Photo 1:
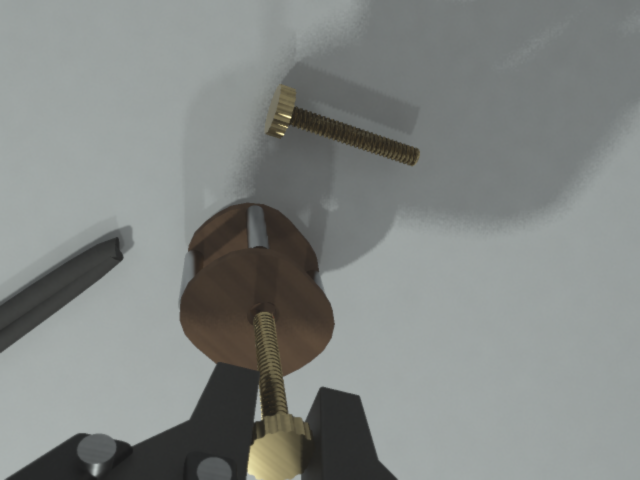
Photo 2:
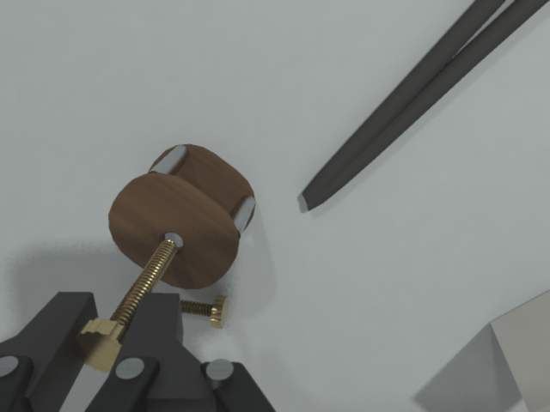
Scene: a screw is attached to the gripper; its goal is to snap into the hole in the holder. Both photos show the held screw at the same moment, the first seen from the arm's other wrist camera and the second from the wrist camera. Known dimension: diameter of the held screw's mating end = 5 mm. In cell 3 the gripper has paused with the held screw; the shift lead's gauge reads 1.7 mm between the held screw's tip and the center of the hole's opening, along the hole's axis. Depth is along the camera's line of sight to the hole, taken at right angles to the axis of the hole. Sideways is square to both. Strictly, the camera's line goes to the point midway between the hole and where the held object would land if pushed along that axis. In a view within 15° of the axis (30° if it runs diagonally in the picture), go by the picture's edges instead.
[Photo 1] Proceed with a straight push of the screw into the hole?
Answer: Yes. It's lined up and straight, so push it straight in.
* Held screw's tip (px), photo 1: (263, 319)
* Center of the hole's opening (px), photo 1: (263, 315)
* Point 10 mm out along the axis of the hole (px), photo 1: (266, 342)
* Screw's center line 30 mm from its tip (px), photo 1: (275, 418)
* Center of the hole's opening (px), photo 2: (171, 243)
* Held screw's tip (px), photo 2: (169, 246)
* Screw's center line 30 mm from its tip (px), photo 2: (120, 323)
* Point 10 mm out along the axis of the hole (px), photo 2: (158, 263)
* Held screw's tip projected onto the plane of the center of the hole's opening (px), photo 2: (171, 243)
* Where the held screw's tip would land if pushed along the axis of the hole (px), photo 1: (263, 314)
